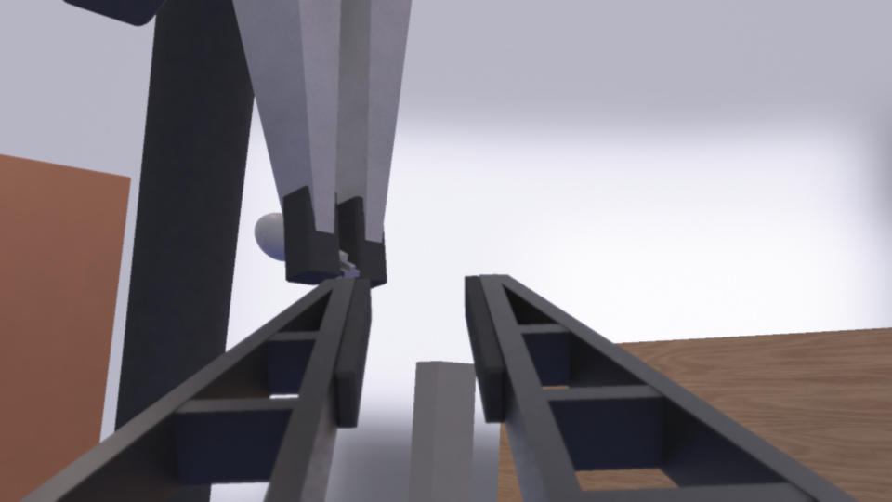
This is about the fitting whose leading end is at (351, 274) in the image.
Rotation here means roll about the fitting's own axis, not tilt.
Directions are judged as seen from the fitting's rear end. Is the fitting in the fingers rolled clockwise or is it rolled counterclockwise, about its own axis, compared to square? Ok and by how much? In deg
12 degrees clockwise
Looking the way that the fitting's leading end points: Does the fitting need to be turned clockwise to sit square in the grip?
no
